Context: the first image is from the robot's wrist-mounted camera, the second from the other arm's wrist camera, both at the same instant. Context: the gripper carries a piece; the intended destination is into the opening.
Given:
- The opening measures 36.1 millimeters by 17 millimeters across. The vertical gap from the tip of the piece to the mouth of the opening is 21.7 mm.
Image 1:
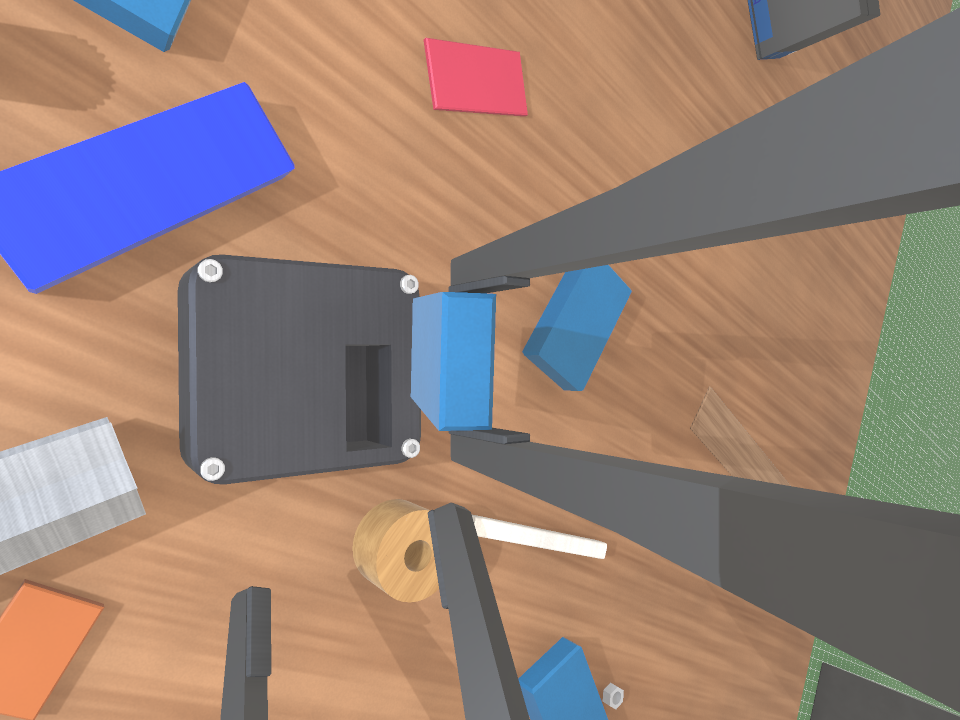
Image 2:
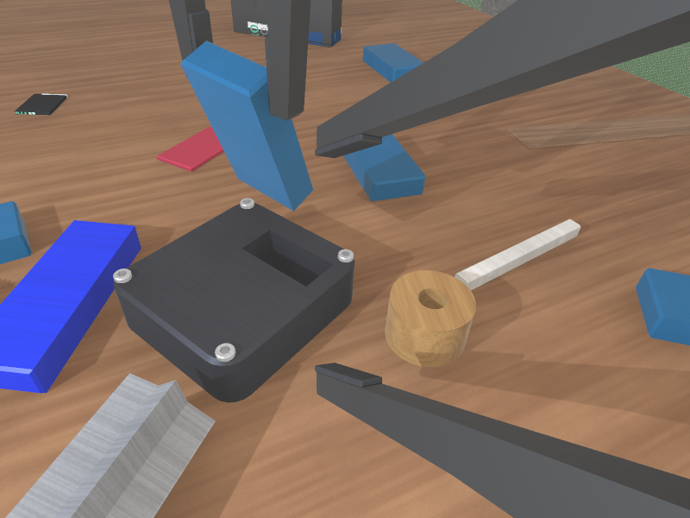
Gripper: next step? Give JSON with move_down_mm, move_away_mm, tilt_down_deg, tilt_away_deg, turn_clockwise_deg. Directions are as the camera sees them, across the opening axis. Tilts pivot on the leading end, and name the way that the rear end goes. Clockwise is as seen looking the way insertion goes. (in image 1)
{"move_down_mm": 17.1, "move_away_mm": -11.0, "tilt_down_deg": -5, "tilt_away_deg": 21, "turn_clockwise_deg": -1}

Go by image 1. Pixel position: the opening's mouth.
(369, 397)

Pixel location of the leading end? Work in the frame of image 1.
(430, 348)

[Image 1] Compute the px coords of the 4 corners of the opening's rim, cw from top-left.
(345, 344), (391, 344), (392, 447), (346, 451)

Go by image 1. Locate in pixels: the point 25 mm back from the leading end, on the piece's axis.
(443, 352)

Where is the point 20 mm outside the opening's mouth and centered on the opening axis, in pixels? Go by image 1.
(395, 400)

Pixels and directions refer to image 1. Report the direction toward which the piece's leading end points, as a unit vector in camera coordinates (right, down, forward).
[-0.22, -0.07, 0.97]

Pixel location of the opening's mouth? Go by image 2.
(286, 256)

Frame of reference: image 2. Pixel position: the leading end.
(275, 186)

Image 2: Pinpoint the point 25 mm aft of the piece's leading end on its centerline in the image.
(258, 144)

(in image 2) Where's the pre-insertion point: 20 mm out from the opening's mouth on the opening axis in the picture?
(285, 217)

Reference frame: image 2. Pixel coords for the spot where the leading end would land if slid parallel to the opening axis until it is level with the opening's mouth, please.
(278, 227)

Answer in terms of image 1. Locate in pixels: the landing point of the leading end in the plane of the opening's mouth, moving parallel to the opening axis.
(400, 349)

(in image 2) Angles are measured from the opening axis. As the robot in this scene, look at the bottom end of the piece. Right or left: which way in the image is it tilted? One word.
right

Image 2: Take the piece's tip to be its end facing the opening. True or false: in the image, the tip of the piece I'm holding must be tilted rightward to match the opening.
False
